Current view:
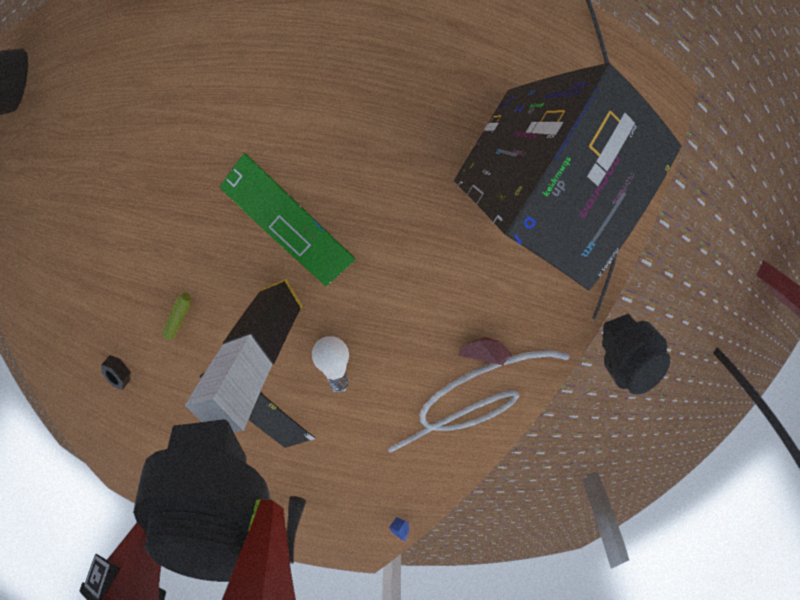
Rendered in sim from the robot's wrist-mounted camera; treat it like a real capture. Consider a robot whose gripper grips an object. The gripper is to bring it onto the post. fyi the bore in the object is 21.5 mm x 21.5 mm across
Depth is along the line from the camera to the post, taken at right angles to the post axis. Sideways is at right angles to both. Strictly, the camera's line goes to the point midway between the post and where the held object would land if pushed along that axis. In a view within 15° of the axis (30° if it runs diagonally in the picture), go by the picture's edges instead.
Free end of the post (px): [213, 418]
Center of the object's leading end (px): [210, 443]
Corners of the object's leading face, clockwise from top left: [170, 425], [227, 418], [247, 458], [196, 464]
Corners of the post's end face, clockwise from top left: [185, 405], [213, 399], [243, 430], [214, 434]
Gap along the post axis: 9 mm
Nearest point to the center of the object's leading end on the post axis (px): [205, 435]
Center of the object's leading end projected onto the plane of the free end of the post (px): [218, 426]

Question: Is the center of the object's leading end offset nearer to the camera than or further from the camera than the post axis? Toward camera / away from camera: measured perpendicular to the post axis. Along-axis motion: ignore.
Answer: Further

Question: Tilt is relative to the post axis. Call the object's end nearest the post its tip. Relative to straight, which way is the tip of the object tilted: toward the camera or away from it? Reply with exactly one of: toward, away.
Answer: away

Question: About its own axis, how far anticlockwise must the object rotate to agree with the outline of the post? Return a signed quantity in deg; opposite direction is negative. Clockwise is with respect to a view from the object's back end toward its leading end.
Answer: +21.0

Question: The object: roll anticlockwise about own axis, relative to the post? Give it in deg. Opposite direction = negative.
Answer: -21.0

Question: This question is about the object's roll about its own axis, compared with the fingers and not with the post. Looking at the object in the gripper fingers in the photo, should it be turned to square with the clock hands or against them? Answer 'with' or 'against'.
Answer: against

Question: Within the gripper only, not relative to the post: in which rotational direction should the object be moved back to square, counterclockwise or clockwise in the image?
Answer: Counterclockwise
